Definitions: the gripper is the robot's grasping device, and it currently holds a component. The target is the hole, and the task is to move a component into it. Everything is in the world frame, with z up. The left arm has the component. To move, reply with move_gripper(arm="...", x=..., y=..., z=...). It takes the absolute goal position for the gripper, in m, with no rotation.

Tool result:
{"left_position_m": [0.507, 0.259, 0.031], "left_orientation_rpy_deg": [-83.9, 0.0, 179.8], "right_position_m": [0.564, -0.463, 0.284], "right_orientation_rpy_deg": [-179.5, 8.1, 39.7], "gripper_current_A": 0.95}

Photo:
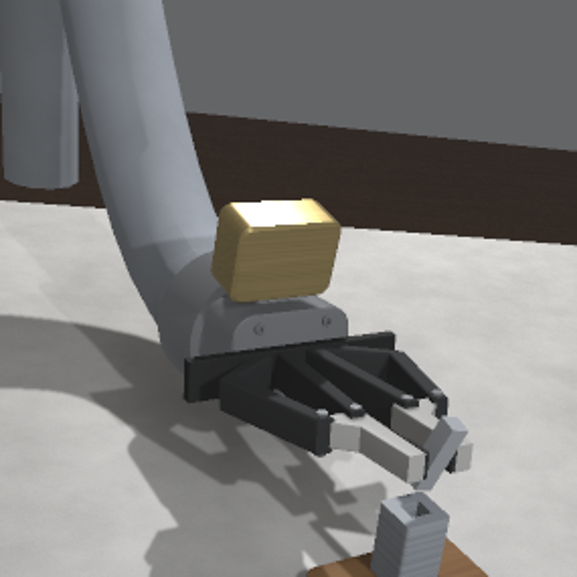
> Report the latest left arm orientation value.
[-83.9, 0.0, 179.8]

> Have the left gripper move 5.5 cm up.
move_gripper(arm="left", x=0.507, y=0.259, z=0.086)
